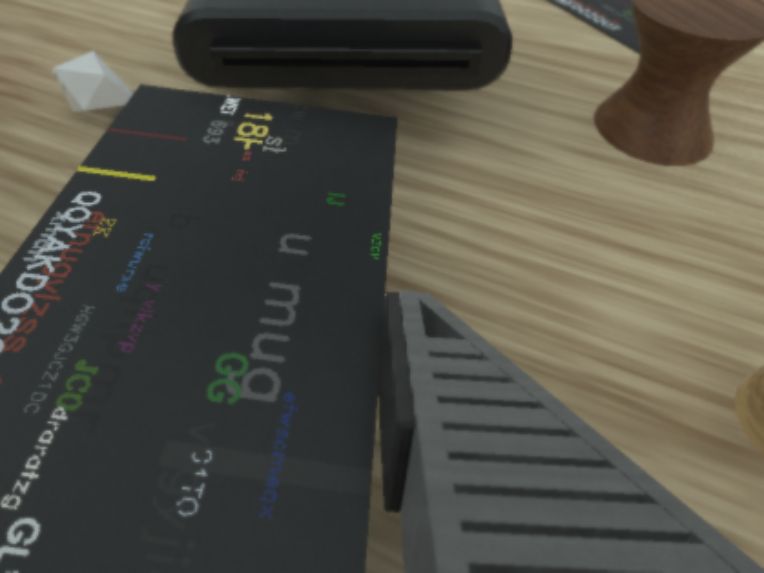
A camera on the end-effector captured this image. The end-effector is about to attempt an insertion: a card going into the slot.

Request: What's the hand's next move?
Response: Swing the card's rear end 5 degrees to the right and 2 degrees away from the viewer, pivoting on its tip. Twist it 5 degrees anticlockwise, as seen from its rear end. Move the card 15.2 mm to the right and 3.9 mm toward the viewer. Then guide it straight in.

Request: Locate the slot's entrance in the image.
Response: [345, 63]

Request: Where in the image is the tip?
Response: [268, 102]

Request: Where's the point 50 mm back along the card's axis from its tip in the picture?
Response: [191, 297]

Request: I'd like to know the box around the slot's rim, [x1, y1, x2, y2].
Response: [223, 57, 468, 68]

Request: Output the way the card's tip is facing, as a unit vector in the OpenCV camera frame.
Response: [0.10, -0.59, 0.80]

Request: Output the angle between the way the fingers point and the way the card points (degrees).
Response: 16 degrees

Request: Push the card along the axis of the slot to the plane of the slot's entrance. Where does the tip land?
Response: [276, 67]

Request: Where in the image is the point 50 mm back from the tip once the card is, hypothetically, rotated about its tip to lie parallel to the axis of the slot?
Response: [222, 310]
